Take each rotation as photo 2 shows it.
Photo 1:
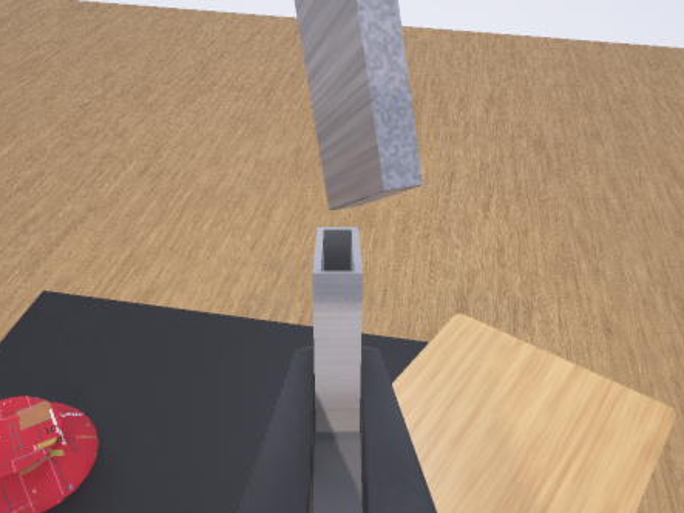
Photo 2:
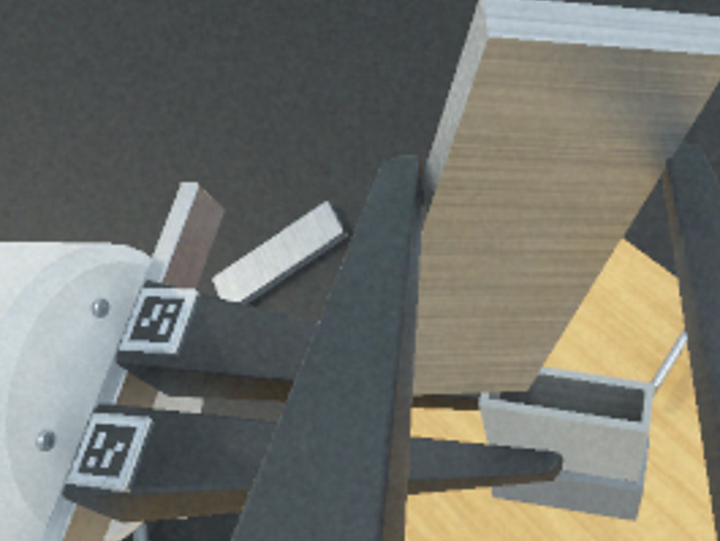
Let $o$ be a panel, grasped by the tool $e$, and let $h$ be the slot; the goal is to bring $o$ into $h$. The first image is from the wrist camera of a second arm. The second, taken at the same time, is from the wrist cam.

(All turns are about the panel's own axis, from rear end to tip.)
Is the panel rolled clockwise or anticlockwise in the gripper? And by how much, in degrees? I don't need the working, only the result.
Anticlockwise, 8°
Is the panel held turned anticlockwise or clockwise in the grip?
Anticlockwise
